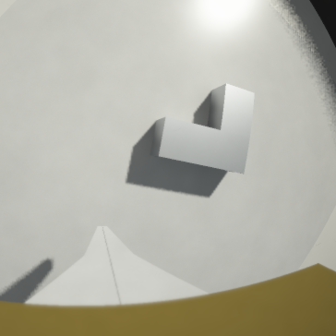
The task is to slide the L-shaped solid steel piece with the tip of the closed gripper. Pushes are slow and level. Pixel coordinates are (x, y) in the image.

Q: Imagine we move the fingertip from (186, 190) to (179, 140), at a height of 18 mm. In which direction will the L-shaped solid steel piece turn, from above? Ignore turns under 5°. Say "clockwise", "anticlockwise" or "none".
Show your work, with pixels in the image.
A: In the image, it goes mostly up.
The center of mass is at (211, 135).
The push's line passes left of the center of mass.
Pushing up, left of the center of mass, turns it clockwise.
Answer: clockwise
